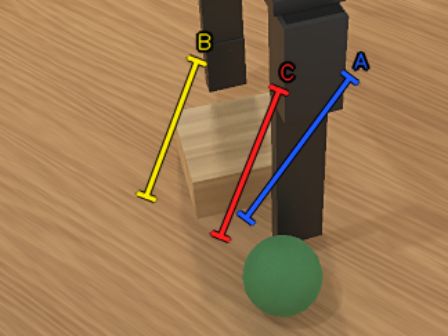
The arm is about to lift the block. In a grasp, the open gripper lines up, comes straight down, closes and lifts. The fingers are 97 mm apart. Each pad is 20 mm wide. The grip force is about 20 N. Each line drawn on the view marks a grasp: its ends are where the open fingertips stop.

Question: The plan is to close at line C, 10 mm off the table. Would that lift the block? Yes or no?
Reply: Yes
